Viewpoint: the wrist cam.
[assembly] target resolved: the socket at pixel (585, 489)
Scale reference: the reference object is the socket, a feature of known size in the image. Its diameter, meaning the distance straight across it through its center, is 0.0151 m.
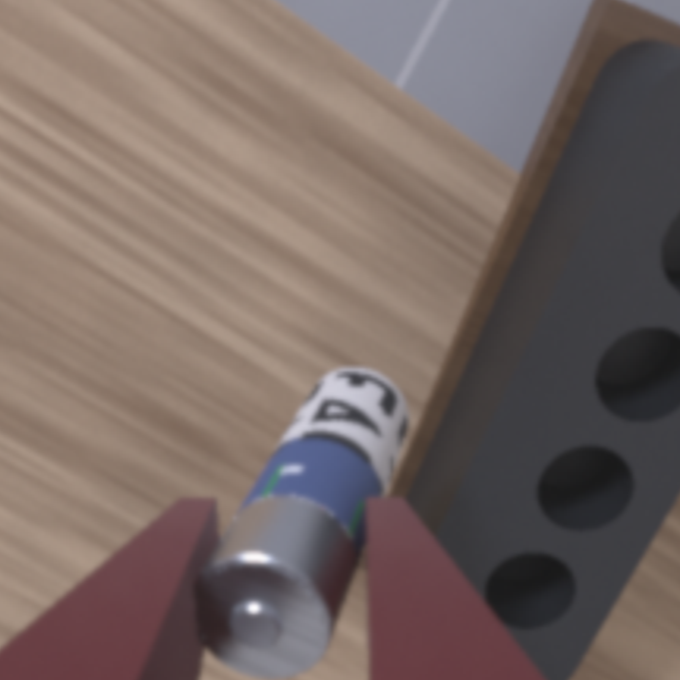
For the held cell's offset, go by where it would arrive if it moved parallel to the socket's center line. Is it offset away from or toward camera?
Toward

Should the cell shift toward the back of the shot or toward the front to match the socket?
Toward the back

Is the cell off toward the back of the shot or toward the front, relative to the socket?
Toward the front

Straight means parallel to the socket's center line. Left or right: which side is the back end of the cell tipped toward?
Left

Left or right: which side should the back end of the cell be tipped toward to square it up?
Right

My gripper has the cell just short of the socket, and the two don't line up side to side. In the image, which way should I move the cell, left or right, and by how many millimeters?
Right, 30 mm

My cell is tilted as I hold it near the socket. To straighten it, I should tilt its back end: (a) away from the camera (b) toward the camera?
a

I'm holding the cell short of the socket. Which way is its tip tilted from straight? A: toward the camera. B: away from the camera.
B

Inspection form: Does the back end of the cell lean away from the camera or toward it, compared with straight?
The back end leans 2.8° toward the camera.
